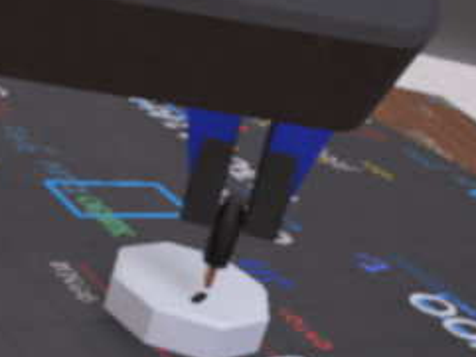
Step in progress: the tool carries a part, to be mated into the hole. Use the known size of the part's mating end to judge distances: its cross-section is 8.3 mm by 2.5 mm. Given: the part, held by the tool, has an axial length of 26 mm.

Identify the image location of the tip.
(207,282)
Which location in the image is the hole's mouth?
(199,297)
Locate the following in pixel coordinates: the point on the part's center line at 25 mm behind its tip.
(235,201)
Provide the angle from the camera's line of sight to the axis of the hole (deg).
64.4°
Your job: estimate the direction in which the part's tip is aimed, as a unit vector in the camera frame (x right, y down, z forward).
[-0.23, 0.89, 0.40]
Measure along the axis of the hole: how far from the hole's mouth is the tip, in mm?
4.5 mm
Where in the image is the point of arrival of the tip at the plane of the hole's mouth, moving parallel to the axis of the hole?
(202,296)
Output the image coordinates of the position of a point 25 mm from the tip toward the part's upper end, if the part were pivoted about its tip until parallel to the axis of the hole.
(234,201)
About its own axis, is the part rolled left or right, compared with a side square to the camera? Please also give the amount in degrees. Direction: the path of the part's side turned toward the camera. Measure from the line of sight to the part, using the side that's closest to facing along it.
Can't tell exactly from this view: probably between 19.0° left and 11.0° right. A closer look or another angle would help.
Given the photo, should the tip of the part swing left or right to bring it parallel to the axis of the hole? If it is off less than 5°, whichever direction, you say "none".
none
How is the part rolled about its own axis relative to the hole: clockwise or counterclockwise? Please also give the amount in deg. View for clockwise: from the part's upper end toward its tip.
Unclear from this view: somewhere between 10.0° counterclockwise and 41.0° counterclockwise. A closer look or another angle would help.
